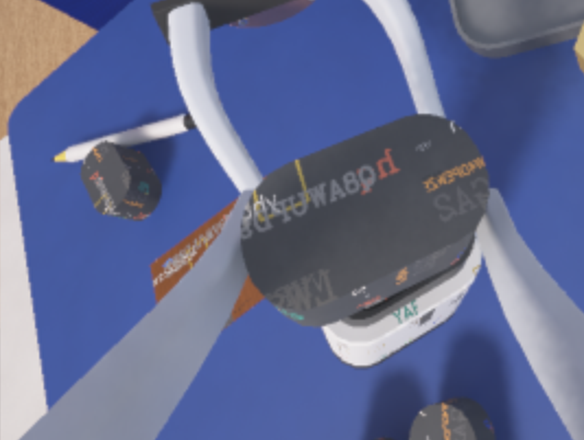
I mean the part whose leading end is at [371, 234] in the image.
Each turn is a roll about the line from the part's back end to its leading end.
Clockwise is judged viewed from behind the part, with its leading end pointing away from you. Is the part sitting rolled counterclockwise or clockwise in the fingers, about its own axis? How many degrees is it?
22° counterclockwise
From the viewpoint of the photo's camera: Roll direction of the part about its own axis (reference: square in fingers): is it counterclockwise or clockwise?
Counterclockwise
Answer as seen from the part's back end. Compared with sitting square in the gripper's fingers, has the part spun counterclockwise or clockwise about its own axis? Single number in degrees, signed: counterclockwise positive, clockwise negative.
22
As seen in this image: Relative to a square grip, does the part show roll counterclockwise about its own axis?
Yes
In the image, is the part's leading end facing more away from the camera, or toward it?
Away
